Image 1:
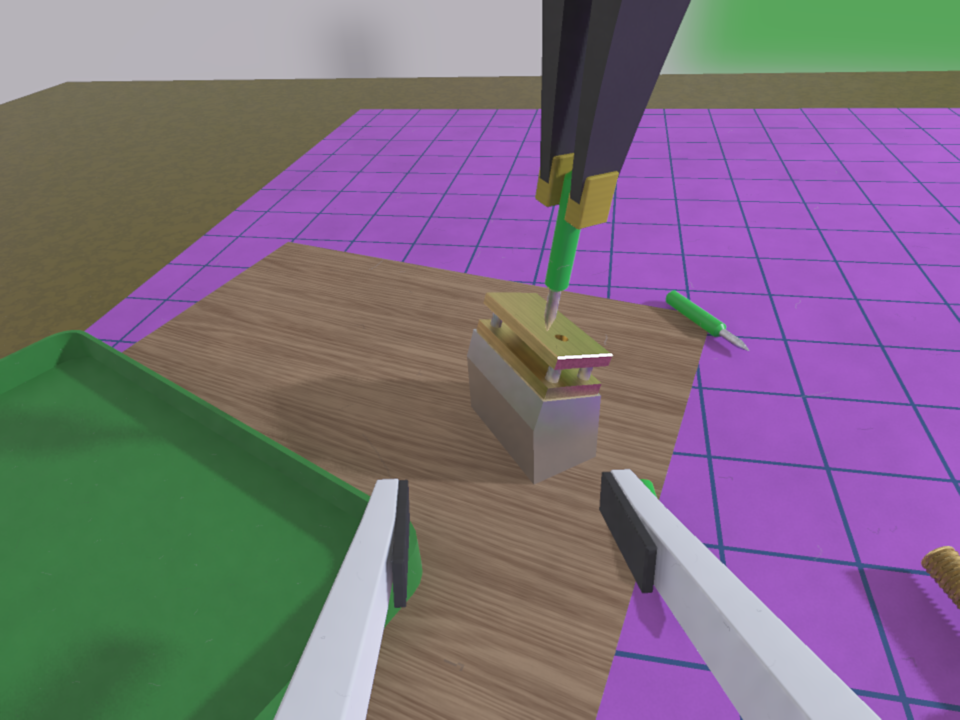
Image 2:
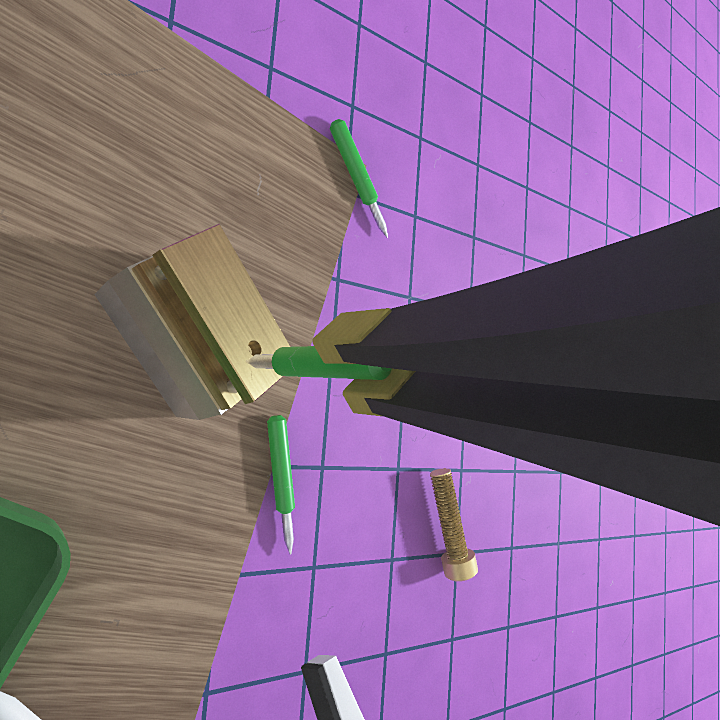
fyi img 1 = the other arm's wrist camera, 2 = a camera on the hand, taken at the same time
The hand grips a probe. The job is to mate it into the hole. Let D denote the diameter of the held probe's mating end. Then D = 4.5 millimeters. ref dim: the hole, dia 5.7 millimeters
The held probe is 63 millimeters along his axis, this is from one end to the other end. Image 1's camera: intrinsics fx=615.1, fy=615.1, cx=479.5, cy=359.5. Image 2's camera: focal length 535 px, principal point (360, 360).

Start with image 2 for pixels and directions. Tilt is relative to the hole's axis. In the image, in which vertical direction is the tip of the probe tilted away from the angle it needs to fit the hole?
Up
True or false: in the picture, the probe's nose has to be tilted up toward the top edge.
False
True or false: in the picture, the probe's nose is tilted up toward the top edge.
True
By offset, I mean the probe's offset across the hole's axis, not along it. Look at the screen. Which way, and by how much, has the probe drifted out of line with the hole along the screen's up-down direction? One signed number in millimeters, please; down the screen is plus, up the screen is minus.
+3 mm
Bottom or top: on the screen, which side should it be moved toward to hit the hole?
top
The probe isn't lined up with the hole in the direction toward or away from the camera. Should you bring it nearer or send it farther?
Farther
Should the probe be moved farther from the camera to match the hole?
Yes
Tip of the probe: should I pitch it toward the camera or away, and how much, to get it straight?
Toward, 10.7°
